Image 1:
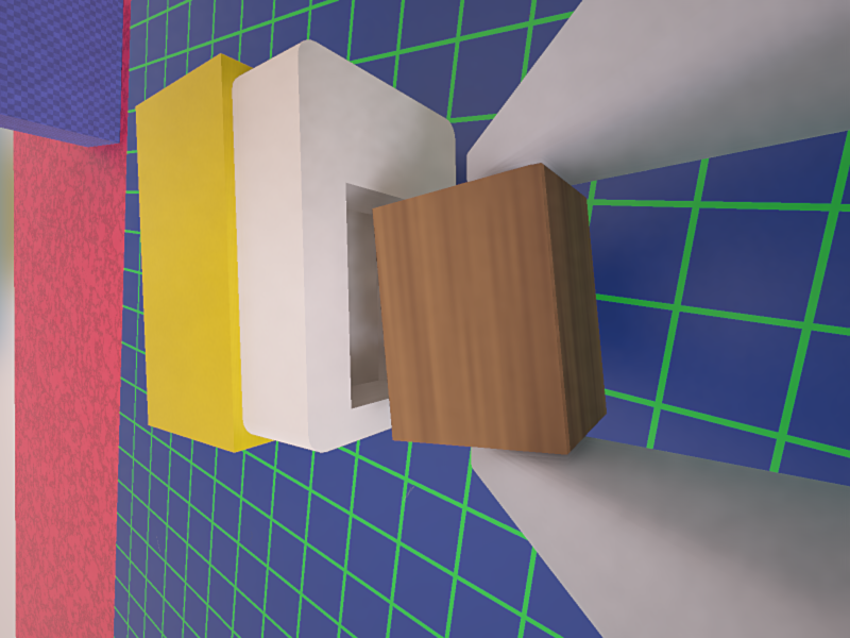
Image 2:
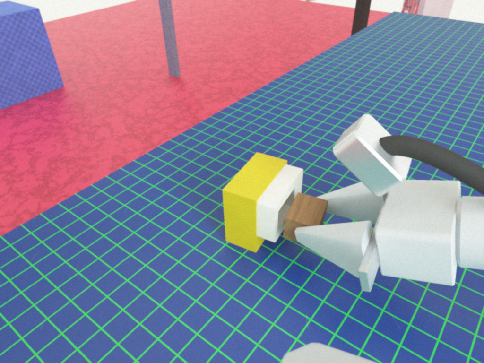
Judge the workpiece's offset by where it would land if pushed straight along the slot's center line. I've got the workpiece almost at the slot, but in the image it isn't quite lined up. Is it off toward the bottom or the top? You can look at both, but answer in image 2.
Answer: bottom
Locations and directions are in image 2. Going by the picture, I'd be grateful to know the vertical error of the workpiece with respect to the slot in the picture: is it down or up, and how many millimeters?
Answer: Down, 3.2 mm
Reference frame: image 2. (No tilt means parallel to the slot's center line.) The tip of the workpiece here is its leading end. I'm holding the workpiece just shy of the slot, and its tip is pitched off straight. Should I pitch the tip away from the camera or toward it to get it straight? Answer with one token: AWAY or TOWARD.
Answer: AWAY
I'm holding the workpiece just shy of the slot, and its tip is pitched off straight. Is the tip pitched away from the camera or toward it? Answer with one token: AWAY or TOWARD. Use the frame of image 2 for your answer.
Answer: TOWARD
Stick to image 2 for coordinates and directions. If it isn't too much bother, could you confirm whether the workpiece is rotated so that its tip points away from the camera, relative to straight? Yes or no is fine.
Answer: No
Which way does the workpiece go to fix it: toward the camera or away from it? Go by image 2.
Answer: Away from the camera, 3.1 mm.
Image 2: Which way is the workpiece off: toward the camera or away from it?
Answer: Toward the camera, 3.1 mm.
